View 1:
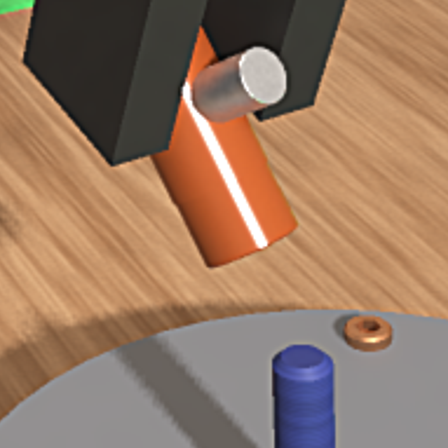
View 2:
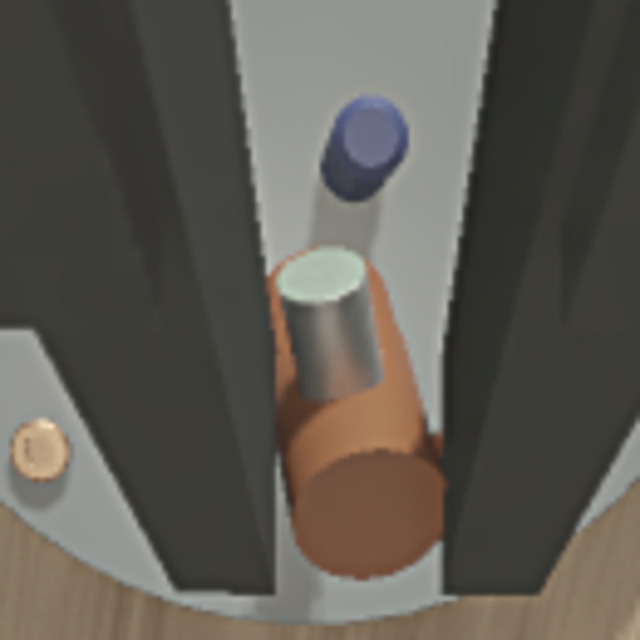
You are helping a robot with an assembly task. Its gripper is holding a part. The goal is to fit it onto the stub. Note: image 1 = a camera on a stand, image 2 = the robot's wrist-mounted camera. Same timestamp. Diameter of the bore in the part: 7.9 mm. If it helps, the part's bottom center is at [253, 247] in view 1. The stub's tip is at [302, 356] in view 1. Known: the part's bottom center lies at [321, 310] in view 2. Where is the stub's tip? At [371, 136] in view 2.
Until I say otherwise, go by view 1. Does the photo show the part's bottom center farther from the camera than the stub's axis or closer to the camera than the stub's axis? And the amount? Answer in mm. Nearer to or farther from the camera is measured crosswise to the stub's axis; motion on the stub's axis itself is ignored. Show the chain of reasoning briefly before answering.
Bottom at [253, 247], stub at [302, 356]
Gap along the axis ≈ 6.0 mm
Pushed straight on, it lands at [254, 287]
Its miss has a component of 68.3 px farther from the camera
Scale that way ≈ 4.5 px/mm
Offset = 68.3 / 4.5 = 15.2 mm
Answer: 15.2 mm farther

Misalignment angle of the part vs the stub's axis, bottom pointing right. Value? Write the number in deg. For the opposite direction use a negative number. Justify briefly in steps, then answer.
Bottom at [253, 247]
20 mm back along its center line: [181, 104]
If it were straight, that would be at [247, 106]
The difference has a component of 67.7 px left
At about 8.17 px/mm, that's 67.7 / 8.17 = 8.3 mm
Its rear end leans asin(8.3 / 20) = 25° that way, so its bottom points right
Answer: 25

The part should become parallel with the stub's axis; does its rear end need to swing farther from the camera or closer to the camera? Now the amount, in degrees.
24° closer

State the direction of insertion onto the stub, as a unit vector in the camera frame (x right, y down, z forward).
[0.12, 0.91, 0.39]

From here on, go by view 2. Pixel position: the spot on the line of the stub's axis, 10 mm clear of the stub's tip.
[379, 122]

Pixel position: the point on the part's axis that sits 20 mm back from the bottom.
[353, 441]

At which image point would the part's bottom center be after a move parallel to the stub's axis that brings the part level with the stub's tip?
[318, 311]
